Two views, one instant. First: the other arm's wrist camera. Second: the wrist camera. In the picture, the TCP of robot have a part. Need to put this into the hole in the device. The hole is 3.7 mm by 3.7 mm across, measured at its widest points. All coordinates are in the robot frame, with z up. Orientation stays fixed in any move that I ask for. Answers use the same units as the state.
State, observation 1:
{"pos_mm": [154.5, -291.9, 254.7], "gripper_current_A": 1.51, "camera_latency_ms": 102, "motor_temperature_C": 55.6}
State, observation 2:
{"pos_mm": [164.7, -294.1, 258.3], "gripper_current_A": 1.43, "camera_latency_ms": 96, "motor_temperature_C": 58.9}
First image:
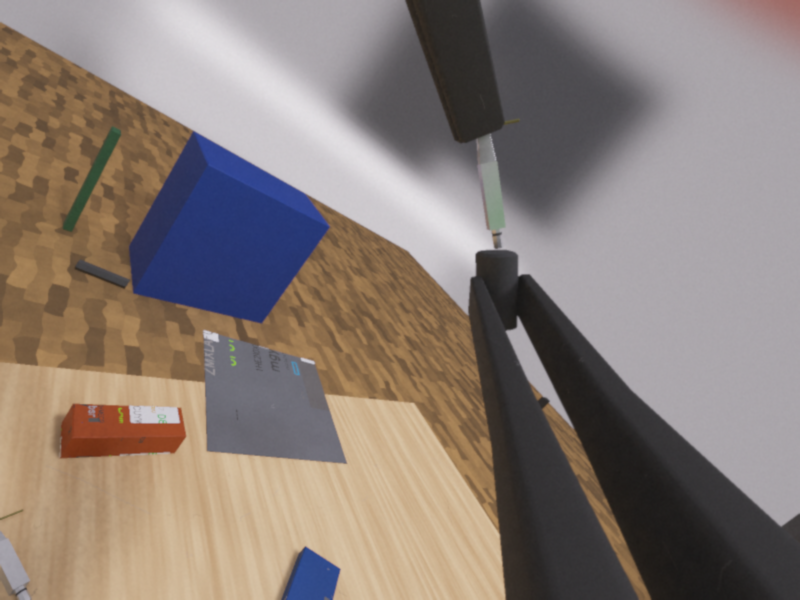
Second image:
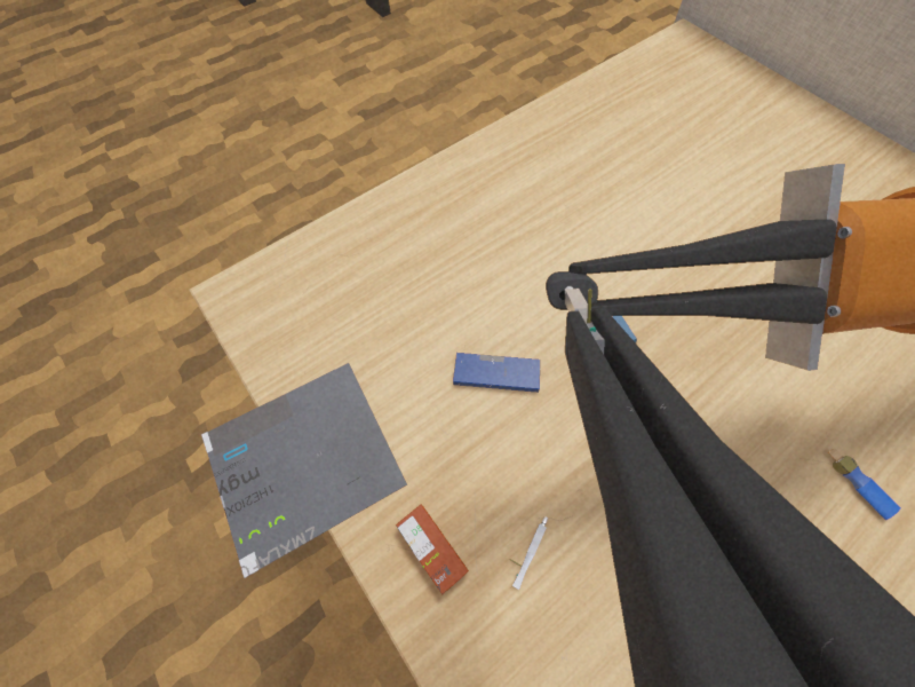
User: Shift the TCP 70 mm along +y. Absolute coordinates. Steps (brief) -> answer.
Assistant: Now at [164.7, -294.1, 258.3]
Move by [0.0, 70.0, 0.0]
x: 164.7 + 0.0 = 164.7
y: -294.1 + 70.0 = -224.1
z: 258.3 + 0.0 = 258.3
=> [164.7, -224.1, 258.3]

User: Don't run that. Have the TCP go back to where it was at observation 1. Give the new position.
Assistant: [154.5, -291.9, 254.7]

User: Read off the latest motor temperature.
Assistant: 58.9 C
